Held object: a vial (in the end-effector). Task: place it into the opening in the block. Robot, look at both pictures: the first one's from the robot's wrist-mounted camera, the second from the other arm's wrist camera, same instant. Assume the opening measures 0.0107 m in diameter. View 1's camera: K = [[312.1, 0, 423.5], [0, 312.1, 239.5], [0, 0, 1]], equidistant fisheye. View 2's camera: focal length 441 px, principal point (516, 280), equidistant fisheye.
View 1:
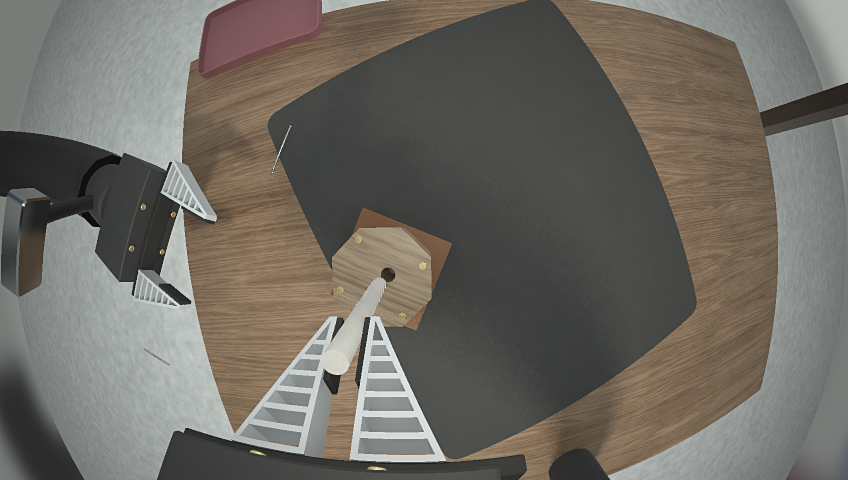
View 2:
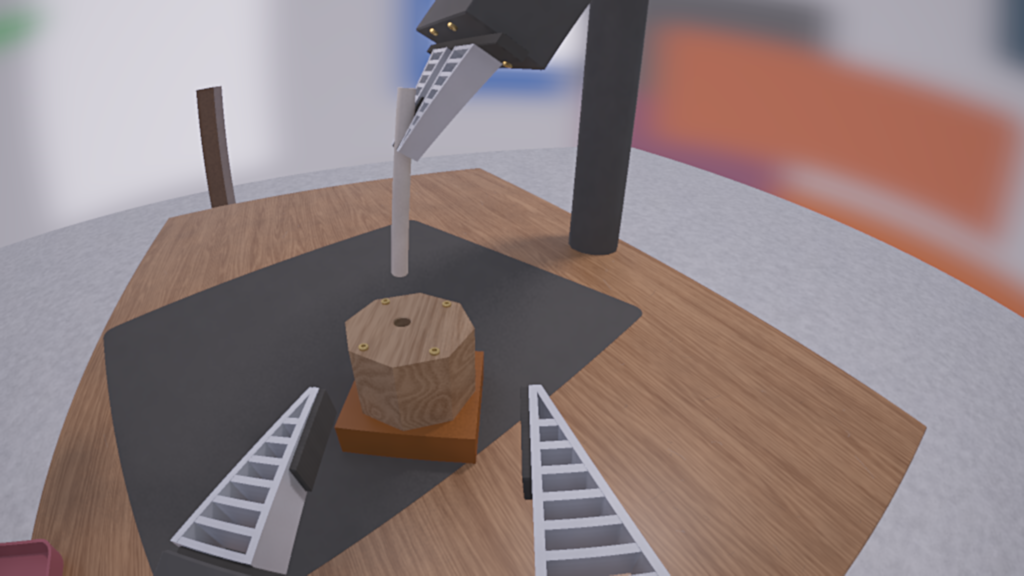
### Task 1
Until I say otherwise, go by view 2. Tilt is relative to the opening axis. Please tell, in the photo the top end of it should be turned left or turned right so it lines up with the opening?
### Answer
left
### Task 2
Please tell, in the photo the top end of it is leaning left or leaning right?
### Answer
right
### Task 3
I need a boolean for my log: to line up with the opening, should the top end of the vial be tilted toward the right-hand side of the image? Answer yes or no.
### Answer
no
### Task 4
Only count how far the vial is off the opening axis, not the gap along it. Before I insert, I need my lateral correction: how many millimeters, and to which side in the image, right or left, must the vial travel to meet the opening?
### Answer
1 mm, left
